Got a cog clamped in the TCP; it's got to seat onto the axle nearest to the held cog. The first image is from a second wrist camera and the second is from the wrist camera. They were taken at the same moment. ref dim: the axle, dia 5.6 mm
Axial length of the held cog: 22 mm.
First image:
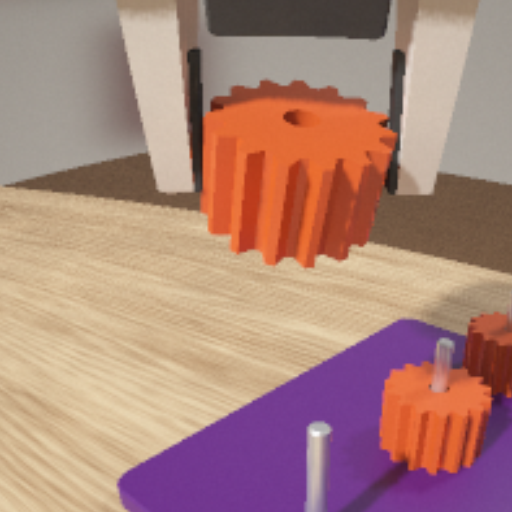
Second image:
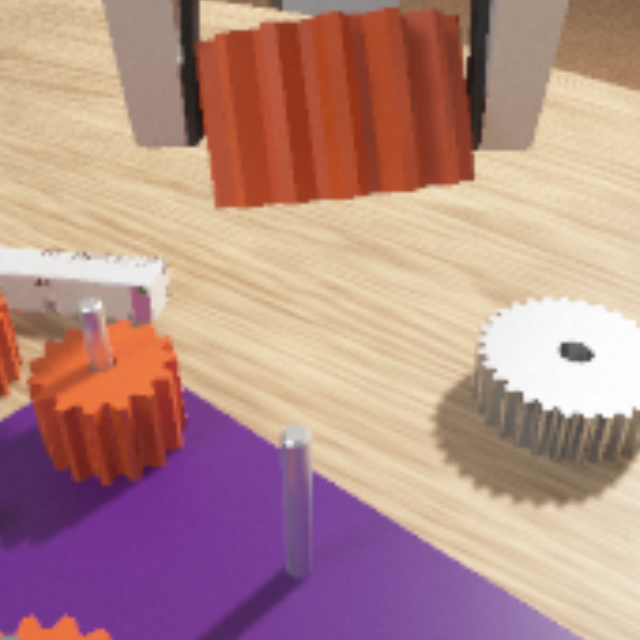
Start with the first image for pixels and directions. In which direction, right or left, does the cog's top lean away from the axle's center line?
Right
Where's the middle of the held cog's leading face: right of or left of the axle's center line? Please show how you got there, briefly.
Leading end at [287, 211], axle at [319, 426]
Gap along the axis ≈ 49.9 mm
Pushed straight on, it lands at [286, 413]
Its miss has a component of 32.9 px left
Scale that way ≈ 4.17 px/mm
Offset = 32.9 / 4.17 = 7.9 mm
So: Left
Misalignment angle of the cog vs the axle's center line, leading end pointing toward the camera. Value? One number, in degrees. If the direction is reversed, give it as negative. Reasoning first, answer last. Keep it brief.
If it were straight, the cog would be seen about 77° from end-on
It's seen about 54° from end-on
Its top leans 77 - 54 = 23° toward the camera, so its leading end points away from the camera
So: -23
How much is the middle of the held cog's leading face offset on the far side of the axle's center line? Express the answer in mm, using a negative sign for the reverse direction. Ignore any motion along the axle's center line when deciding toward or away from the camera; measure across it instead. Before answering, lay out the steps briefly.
The first image: leading end at [287, 211], axle at [319, 426]
The second image: leading end at [344, 190], axle at [295, 432]
Let g be the gap along the axis, d the offset away from the first image's camera, and s the offset to the right in the first image
s ≈ -7.9 mm
In the first image it looks 44.1 mm out along the axis: 0.83 g + 0.56 d + 0.02 s = 44.1
In the second image it looks 32.8 mm out along the axis: 0.74 g - 0.67 d + 0.05 s = 32.8
Solving: g = 49.7 mm, d = 5.4 mm
So: 5.4
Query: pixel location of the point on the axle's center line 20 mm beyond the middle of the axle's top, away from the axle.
[322, 351]
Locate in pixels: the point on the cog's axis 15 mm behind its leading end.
[297, 149]
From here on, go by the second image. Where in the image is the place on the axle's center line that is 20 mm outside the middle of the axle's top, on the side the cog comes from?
[293, 341]
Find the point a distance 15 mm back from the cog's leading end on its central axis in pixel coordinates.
[332, 81]
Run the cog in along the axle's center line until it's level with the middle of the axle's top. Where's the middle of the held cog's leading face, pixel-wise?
[339, 454]
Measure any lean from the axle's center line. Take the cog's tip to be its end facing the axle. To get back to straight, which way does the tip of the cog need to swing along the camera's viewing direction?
Away from the camera
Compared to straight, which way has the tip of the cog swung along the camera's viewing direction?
Toward the camera
